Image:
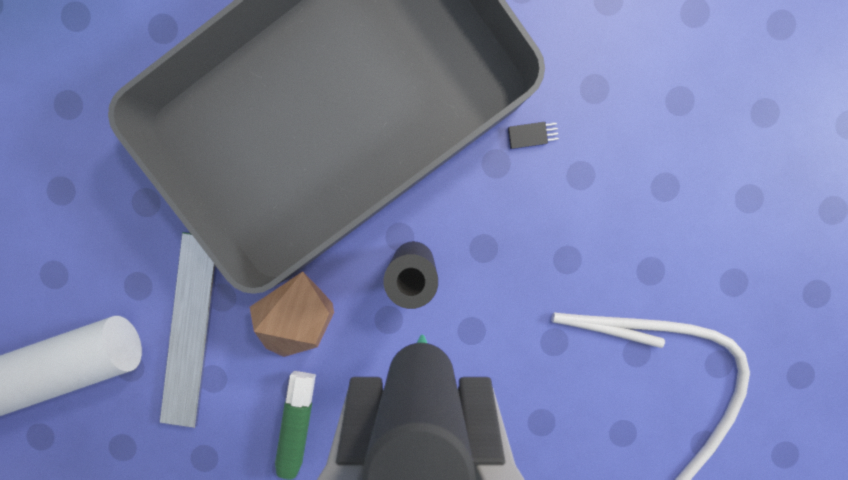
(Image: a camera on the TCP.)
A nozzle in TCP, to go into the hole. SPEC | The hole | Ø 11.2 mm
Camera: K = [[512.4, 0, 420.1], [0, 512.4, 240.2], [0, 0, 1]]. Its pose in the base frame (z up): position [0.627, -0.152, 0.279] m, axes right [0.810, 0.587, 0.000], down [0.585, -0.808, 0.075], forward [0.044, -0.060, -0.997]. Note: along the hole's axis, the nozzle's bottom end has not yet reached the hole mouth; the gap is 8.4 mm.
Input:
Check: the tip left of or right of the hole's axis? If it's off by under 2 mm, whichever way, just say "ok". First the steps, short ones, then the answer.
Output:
Tip at (422, 337), hole at (411, 281)
Gap along the axis ≈ 8.4 mm
Pushed straight in, it lands at (422, 331)
Its miss has a component of 11.0 px right
Scale that way ≈ 2.57 px/mm
Offset = 11.0 / 2.57 = 4.3 mm
=> Right

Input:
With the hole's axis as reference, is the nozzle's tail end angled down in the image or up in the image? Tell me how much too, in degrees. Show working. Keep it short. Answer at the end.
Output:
Tip at (422, 337)
50 mm back along its center line: (421, 374)
If it were straight, that would be at (422, 384)
The difference has a component of 9.7 px up in the image
At about 3.54 px/mm, that's 9.7 / 3.54 = 2.7 mm
Its tail end leans asin(2.7 / 50) = 3° that way, so its tip points down in the image
=> Up, 3°

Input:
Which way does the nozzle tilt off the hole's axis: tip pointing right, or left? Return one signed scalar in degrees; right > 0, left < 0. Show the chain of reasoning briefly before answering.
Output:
Tip at (422, 337)
50 mm back along its center line: (421, 374)
If it were straight, that would be at (422, 384)
The difference has a component of 1.4 px left
At about 3.62 px/mm, that's 1.4 / 3.62 = 0.4 mm
Its tail end leans asin(0.4 / 50) = 0° that way
=> 0

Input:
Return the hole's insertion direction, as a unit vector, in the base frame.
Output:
[0.00, 0.00, -1.00]

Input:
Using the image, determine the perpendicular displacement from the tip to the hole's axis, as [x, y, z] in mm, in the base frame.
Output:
[-14.9, 13.3, 0.0]

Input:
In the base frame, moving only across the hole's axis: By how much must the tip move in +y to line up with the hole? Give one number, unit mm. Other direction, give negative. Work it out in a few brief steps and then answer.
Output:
Move right ≈ -4.3 mm, along [0.81, 0.59, 0.00]
Move down in the image ≈ -19.6 mm, along [0.59, -0.81, 0.00]
y: -4.3 × 0.59 + -19.6 × -0.81 = 13.3 mm
=> 13.3

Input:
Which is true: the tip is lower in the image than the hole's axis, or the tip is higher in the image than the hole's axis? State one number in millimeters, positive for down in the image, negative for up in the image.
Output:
19.6

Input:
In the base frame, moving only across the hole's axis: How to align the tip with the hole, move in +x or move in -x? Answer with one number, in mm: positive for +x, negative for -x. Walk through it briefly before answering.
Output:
Move right ≈ -4.3 mm, along [0.81, 0.59, 0.00]
Move down in the image ≈ -19.6 mm, along [0.59, -0.81, 0.00]
x: -4.3 × 0.81 + -19.6 × 0.59 = -15.0 mm
=> -15.0
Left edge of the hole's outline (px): (396, 281)
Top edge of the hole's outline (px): (411, 267)
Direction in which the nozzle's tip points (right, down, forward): [0.01, -0.02, 1.00]
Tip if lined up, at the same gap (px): (410, 285)
